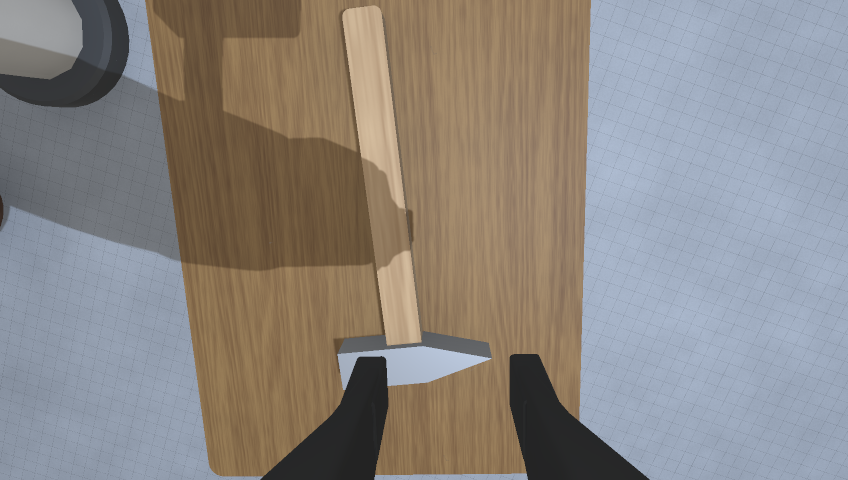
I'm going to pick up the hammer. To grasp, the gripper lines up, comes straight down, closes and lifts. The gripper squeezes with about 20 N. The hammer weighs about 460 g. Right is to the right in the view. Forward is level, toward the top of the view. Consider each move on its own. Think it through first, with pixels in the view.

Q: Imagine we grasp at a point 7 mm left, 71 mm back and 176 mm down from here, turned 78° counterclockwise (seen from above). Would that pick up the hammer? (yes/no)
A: Open fingertips: (428, 380) and (438, 329)
Their height above the table: 12 mm
Way in: clear.
The fingers overlap it by 14 mm from their tips.
Width at the pads: 26 mm
Once gripped, the pads press on it about 10° from head-on.
Weight: about 460 g
Center of mass: (400, 338), 26 mm horizontally from the middle of where it's gripped
The pads can hold that.
Answer: yes

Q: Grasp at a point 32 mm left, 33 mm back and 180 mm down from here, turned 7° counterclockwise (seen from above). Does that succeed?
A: Open fingertips: (368, 302) and (424, 294)
Their height above the table: 8 mm
Way in: clear.
The fingers overlap it by 11 mm from their tips.
Width at the pads: 22 mm
Once gripped, the pads press on it head-on.
Weight: about 460 g
Center of mass: (400, 338), 26 mm horizontally from the middle of where it's gripped
The pads can hold that.
Answer: Yes
